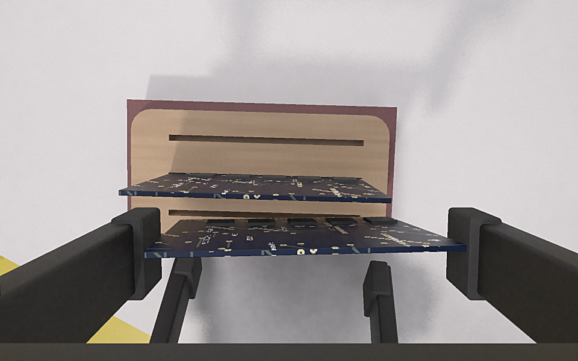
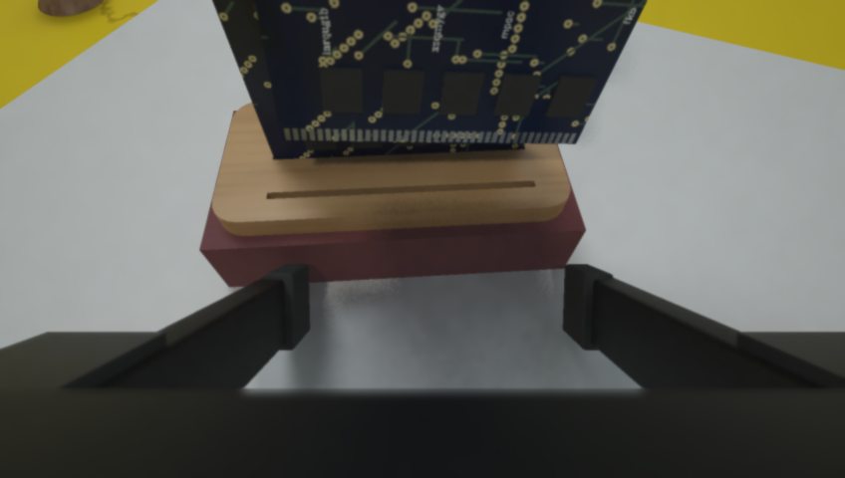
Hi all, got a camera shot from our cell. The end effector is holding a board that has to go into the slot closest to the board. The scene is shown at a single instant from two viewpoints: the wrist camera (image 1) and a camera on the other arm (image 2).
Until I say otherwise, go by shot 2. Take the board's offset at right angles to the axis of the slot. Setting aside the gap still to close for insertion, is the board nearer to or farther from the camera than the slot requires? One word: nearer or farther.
farther

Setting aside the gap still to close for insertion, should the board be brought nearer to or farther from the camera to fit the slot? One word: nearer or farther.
nearer

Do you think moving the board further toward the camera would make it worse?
No

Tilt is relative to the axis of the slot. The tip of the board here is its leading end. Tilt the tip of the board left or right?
Right

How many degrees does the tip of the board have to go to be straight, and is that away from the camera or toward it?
4.1°, away from the camera

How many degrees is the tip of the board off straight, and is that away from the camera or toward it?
4.1°, toward the camera

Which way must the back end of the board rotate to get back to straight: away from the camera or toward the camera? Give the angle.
Toward the camera, 4.1°

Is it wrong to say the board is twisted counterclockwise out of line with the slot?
No

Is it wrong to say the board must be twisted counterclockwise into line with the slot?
Yes

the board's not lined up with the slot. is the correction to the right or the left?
to the left

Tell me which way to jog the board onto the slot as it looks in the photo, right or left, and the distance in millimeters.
Left, 9.2 millimeters

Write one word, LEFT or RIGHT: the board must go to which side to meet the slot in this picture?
LEFT
